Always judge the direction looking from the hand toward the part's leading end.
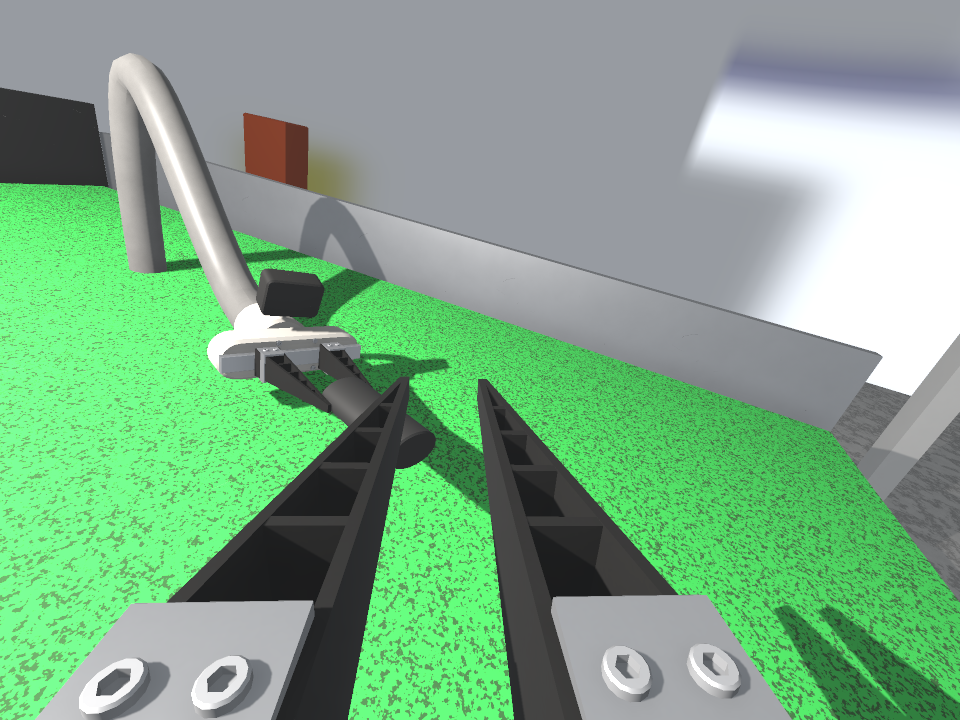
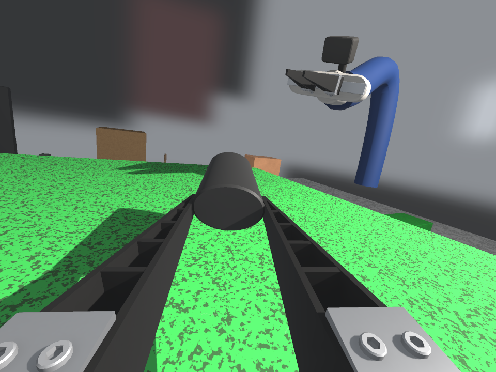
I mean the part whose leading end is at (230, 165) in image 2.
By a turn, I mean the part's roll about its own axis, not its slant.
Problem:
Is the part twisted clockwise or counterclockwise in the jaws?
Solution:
clockwise
